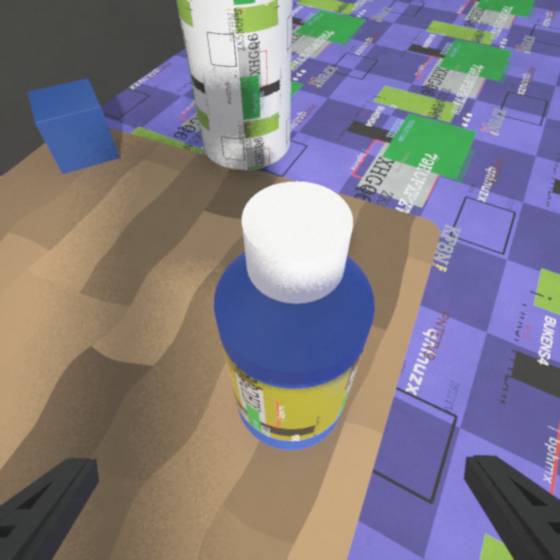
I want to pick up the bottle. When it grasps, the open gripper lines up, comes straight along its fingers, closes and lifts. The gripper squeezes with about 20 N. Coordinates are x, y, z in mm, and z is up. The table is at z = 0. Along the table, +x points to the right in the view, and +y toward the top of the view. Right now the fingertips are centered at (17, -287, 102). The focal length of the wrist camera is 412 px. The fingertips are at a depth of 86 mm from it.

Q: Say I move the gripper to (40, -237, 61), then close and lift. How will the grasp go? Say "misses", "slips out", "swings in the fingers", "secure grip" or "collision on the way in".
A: collision on the way in
